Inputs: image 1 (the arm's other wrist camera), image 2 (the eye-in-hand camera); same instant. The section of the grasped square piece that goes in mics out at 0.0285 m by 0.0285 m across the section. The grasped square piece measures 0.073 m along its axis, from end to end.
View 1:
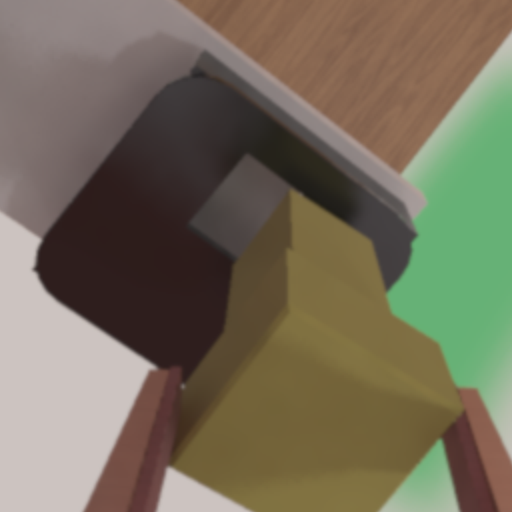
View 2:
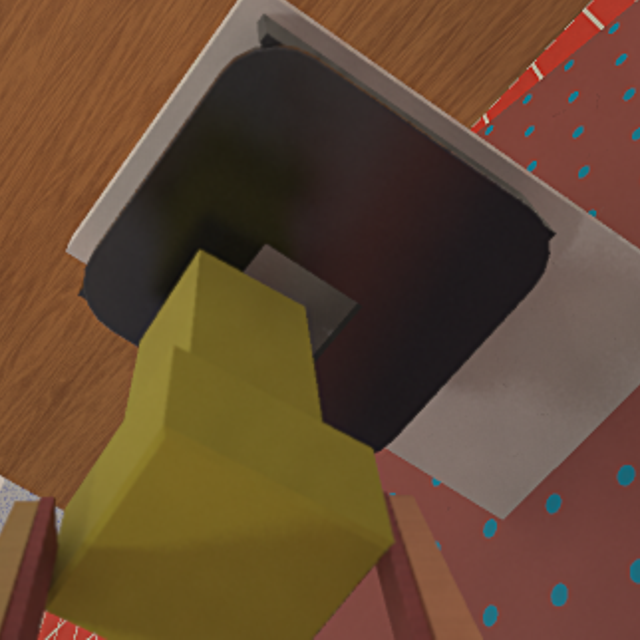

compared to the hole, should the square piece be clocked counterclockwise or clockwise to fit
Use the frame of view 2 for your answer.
clockwise

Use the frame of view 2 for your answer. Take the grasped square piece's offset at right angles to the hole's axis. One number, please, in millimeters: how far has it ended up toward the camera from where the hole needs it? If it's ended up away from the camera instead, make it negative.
+5 mm

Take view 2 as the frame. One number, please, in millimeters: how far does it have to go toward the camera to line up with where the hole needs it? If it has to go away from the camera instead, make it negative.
-5 mm

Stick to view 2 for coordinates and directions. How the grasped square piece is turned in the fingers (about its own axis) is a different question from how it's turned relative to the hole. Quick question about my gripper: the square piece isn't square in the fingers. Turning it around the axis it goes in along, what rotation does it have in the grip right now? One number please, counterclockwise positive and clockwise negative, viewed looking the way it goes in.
-31°

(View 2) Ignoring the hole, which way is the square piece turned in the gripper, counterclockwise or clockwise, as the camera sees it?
It's turned clockwise in the gripper.

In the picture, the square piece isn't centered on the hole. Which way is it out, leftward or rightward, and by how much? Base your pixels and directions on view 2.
Leftward, 14 mm

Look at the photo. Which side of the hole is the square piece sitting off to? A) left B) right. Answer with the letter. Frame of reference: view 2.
A
